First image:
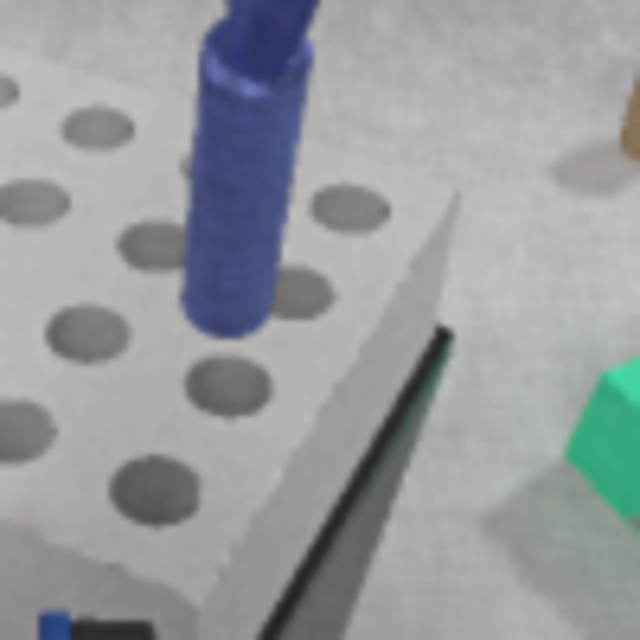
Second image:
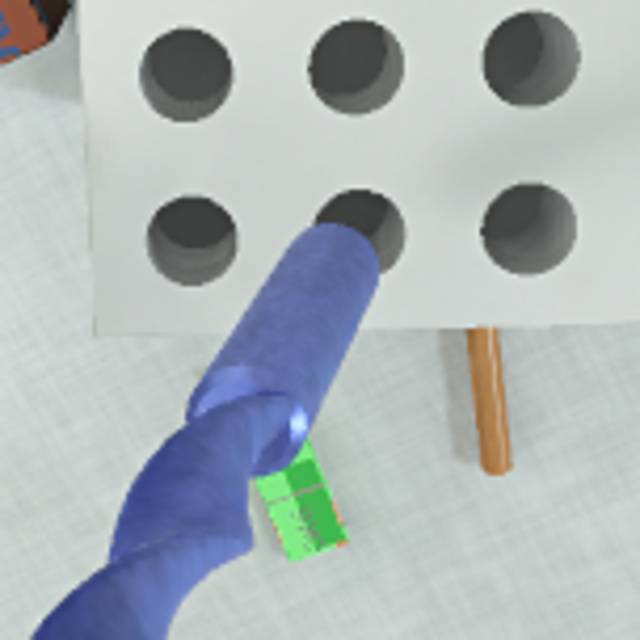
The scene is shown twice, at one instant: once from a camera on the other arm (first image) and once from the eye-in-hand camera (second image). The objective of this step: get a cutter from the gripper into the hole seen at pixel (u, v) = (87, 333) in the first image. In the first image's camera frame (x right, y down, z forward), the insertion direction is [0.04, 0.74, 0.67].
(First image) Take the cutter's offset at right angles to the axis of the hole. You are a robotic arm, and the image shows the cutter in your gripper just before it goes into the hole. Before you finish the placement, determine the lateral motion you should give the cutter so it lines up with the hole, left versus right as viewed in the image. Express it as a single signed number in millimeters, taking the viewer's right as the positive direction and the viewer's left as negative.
-18.0 mm

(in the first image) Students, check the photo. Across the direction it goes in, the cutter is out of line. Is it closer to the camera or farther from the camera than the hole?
Closer

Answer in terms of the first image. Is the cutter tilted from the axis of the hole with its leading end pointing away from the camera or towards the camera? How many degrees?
Away, 15°
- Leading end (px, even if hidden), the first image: (225, 305)
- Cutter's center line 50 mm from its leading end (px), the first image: (258, 36)
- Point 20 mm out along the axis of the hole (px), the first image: (88, 222)
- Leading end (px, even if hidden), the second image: (332, 267)
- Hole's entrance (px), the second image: (356, 67)
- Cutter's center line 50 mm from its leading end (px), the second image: (240, 432)
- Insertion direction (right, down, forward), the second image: [0.11, -0.23, 0.97]
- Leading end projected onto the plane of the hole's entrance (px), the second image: (325, 240)
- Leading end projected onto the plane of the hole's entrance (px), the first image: (218, 407)

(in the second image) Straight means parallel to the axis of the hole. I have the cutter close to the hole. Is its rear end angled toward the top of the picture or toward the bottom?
Bottom

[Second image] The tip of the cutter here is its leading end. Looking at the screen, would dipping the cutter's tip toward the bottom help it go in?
Yes

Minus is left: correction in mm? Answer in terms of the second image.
3.1 mm

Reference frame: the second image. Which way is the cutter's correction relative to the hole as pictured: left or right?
Right
